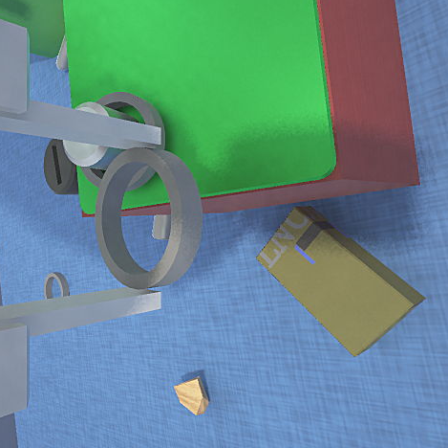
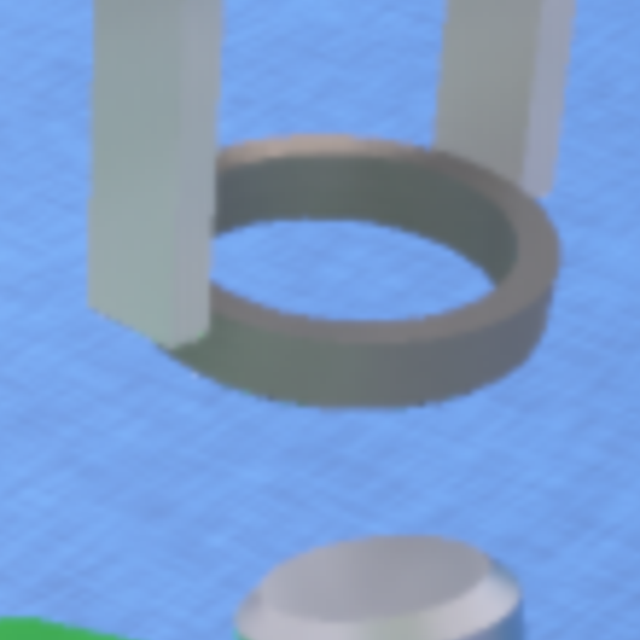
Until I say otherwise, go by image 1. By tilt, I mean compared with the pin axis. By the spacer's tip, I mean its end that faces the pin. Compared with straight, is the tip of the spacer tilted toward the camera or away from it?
The tip is tilted 19° toward the camera.

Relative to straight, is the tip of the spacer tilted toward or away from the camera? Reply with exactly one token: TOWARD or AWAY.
TOWARD

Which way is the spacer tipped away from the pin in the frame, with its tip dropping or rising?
rising

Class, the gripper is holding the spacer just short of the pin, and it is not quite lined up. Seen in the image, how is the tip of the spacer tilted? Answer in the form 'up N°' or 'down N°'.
up 4°

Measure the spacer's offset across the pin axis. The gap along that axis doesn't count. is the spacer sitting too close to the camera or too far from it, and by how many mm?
too close to the camera, 36 mm

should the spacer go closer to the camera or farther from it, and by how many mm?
farther from the camera, 36 mm

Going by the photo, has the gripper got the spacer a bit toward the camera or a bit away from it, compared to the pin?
A bit toward the camera, 36 mm.

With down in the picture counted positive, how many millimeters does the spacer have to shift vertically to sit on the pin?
-20 mm

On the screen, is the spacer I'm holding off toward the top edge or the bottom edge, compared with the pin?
bottom

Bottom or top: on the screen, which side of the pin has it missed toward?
bottom
